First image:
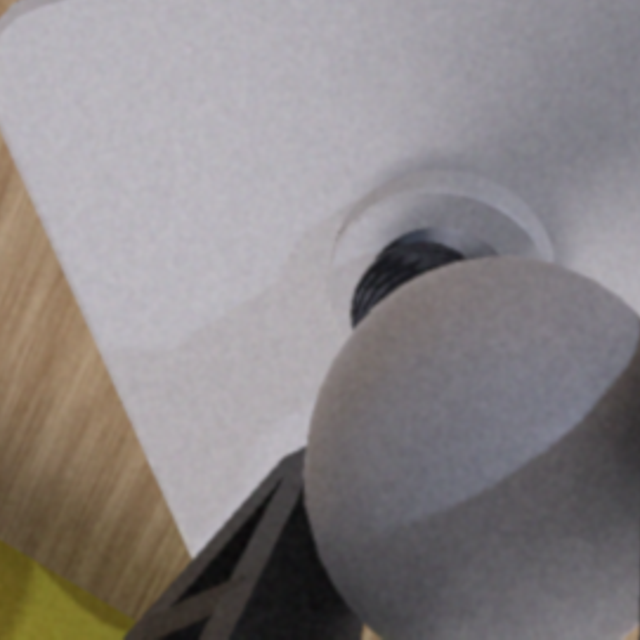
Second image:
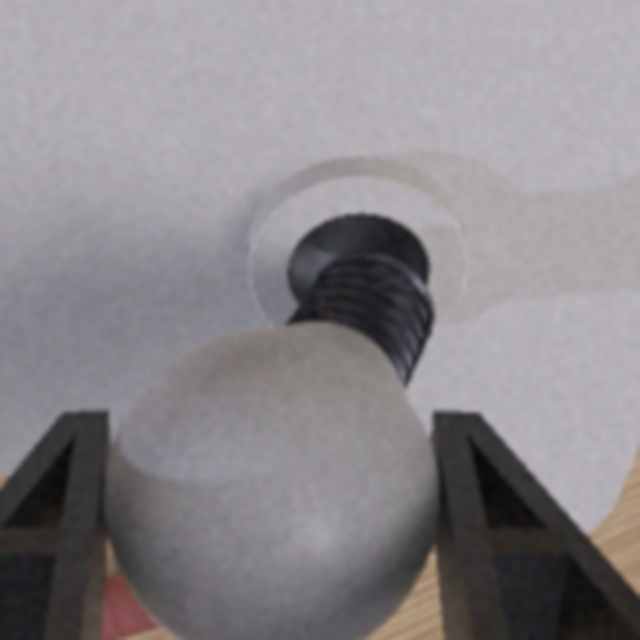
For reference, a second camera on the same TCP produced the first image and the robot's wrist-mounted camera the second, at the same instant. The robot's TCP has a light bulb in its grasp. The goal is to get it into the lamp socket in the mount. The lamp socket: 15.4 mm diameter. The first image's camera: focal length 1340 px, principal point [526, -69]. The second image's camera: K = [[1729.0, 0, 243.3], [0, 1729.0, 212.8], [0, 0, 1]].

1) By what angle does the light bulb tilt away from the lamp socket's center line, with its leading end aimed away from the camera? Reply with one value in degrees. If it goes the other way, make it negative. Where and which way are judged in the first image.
13
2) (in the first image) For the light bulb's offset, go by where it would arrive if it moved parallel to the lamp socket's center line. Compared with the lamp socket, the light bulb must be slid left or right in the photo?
Right
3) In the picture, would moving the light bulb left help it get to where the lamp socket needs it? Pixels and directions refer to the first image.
No
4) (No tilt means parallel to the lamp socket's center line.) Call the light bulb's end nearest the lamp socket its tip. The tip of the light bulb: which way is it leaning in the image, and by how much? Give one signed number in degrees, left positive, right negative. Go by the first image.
16°
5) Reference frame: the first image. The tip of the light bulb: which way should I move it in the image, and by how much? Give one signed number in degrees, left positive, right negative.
-16°
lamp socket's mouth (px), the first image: [439, 293]
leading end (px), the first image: [415, 305]
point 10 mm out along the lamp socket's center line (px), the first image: [430, 350]
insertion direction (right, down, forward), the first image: [0.02, -0.28, 0.96]
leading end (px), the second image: [374, 303]
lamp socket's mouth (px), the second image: [358, 272]
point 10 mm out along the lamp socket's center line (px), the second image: [364, 329]
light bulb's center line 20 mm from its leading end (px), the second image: [313, 417]
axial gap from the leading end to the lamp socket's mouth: 3 mm
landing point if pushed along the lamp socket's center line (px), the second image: [372, 284]
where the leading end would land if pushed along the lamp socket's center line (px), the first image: [418, 287]
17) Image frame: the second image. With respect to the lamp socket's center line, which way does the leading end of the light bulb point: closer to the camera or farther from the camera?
farther
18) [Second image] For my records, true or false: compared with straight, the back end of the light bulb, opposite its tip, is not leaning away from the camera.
True
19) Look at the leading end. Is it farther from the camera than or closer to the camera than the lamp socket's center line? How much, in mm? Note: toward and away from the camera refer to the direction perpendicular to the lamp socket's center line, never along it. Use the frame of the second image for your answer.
2 mm farther
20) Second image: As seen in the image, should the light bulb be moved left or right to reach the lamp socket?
Left
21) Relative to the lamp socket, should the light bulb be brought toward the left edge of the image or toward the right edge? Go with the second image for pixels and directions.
It should be brought toward the left edge.
